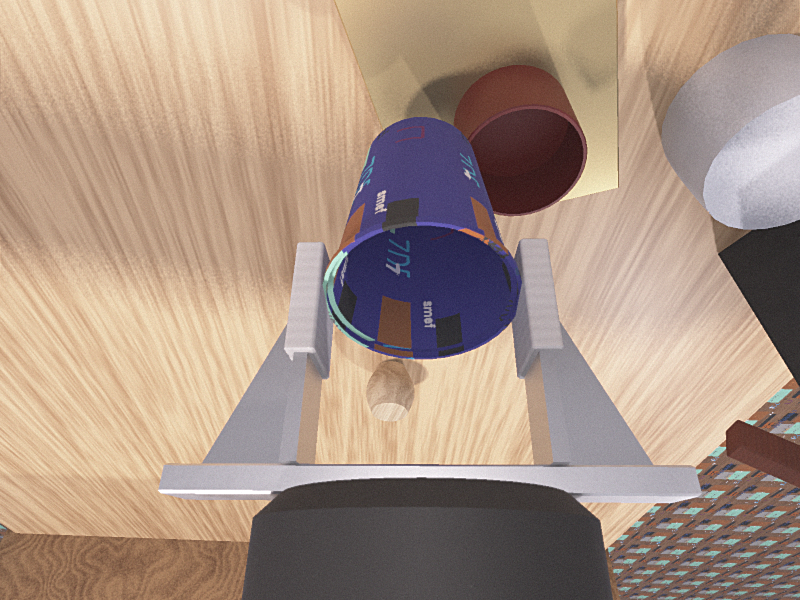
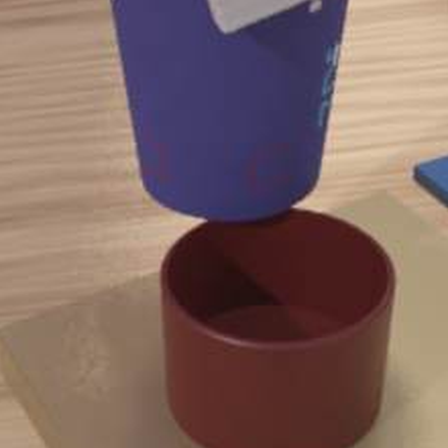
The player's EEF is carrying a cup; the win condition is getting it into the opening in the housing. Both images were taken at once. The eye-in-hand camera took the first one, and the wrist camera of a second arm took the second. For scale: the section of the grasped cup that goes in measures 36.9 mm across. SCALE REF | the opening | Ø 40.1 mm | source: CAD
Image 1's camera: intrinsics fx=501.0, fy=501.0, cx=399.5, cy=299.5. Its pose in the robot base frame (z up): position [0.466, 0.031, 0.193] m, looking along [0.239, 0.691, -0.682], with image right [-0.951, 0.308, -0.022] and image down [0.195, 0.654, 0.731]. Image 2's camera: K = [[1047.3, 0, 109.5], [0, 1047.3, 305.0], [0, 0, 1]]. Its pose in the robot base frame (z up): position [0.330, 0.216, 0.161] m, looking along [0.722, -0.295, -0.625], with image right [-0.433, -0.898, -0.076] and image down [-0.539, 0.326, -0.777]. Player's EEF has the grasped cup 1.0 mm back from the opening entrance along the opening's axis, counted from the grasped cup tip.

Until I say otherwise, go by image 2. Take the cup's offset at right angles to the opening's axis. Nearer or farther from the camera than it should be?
farther

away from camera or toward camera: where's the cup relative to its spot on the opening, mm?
away from camera, 32.8 mm

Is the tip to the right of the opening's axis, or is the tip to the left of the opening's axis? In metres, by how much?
0.0091 m left

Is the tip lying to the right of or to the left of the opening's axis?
left
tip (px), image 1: (420, 168)
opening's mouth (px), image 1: (521, 166)
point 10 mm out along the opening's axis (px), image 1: (526, 183)
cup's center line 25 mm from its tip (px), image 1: (420, 214)
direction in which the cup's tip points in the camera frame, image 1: [0.02, -0.73, 0.68]
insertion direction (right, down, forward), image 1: [0.02, -0.73, 0.68]
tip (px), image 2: (229, 170)
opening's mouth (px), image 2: (276, 270)
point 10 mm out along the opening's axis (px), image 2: (277, 225)
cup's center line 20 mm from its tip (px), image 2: (229, 83)
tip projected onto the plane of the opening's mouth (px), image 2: (229, 174)
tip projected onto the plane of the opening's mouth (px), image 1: (420, 167)

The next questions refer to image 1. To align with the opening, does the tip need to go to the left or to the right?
right

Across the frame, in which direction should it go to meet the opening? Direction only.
right
